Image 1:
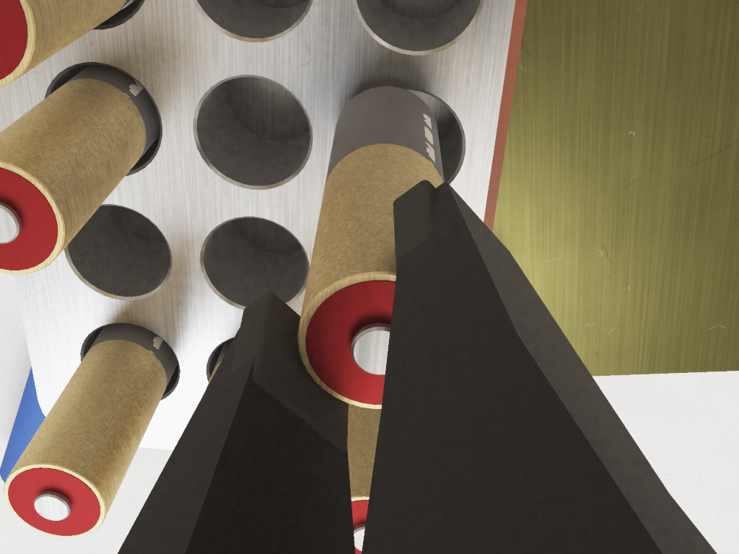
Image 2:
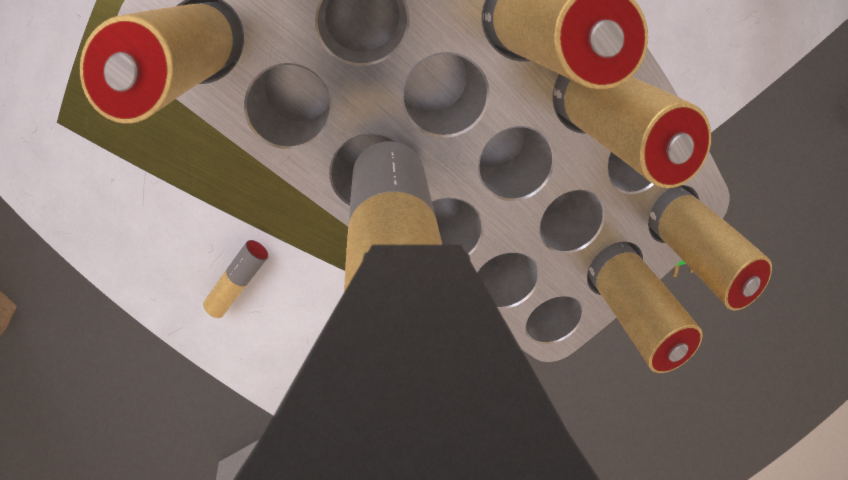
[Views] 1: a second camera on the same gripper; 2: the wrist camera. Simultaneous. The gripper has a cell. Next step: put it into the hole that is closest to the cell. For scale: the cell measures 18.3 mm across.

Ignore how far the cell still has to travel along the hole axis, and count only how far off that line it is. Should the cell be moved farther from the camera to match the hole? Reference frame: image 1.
Yes
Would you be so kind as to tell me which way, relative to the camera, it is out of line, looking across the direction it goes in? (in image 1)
Toward the camera
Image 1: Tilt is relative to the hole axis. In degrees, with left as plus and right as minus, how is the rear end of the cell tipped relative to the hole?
-3°
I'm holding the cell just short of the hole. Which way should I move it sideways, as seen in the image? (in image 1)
Right.
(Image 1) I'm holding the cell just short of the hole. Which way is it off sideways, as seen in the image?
Left.
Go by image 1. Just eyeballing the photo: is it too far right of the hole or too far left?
It's too far left.
